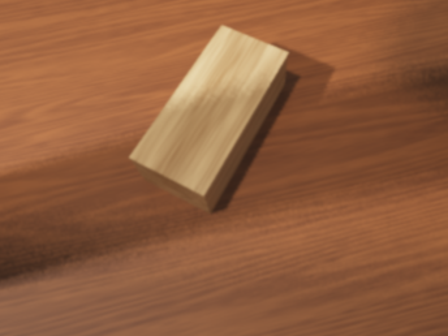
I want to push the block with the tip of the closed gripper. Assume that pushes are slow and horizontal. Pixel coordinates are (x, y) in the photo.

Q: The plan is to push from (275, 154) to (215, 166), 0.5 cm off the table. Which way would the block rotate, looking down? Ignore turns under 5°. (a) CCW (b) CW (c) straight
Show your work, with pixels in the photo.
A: In the photo, it goes mostly left.
The center of mass is at (216, 116). Projected to the push's height, it's at (217, 125).
The push's line passes below the center of mass.
Pushing left, below the center of mass, turns it clockwise.
Answer: b
